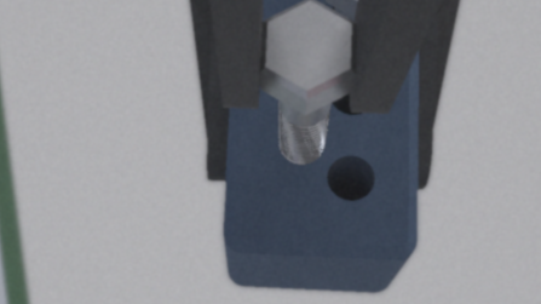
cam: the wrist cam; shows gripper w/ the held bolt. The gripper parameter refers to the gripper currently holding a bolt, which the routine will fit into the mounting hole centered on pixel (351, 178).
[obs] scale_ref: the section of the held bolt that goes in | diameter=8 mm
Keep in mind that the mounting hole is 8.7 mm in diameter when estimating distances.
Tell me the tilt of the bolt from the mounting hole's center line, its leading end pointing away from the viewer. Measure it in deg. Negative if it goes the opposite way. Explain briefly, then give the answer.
Leading end at [302, 143]
30 mm back along its center line: [306, 72]
If it were straight, that would be at [314, 63]
The difference has a component of 10.0 px toward the viewer
At about 6.59 px/mm, that's 10.0 / 6.59 = 1.5 mm
Its tail end leans asin(1.5 / 30) = 3° that way, so its leading end points away from the viewer
Answer: 3
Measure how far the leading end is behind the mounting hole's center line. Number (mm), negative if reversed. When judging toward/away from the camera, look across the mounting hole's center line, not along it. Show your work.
Leading end at [302, 143], mounting hole at [351, 178]
Gap along the axis ≈ 8.2 mm
Pushed straight in, it lands at [299, 160]
Its miss has a component of 5.6 px away from the viewer
Scale that way ≈ 5.19 px/mm
Offset = 5.6 / 5.19 = 1.1 mm
Answer: 1.1
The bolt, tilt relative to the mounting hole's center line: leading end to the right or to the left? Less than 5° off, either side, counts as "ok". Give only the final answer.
ok
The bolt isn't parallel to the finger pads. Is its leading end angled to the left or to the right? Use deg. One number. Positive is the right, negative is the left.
2
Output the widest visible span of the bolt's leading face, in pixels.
44
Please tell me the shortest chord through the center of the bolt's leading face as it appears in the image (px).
42
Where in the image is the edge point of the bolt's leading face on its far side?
[307, 123]
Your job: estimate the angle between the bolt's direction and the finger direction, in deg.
2
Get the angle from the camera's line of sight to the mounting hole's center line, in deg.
21
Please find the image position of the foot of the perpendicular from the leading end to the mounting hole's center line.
[356, 162]
